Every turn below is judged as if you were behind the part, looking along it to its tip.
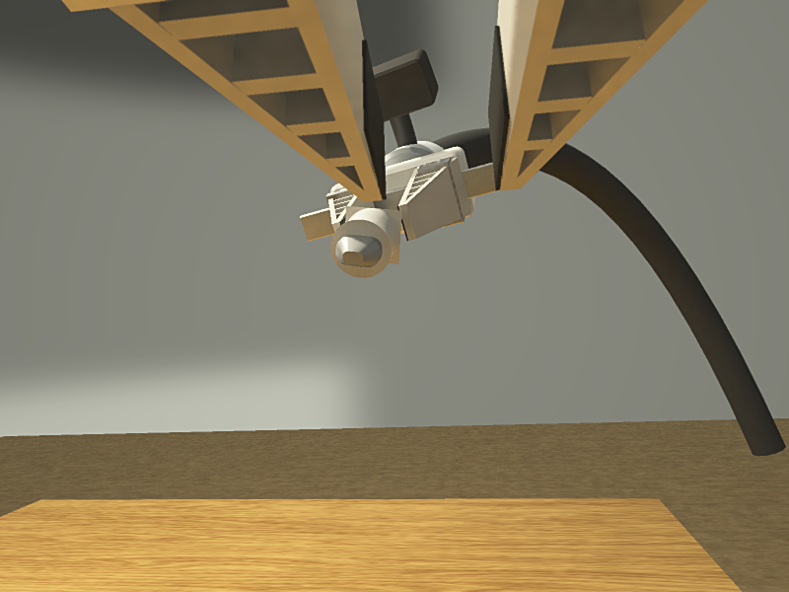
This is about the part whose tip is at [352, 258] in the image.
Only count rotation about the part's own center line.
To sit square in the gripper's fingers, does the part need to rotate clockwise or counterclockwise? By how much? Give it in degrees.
20° clockwise
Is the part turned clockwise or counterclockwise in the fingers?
Counterclockwise
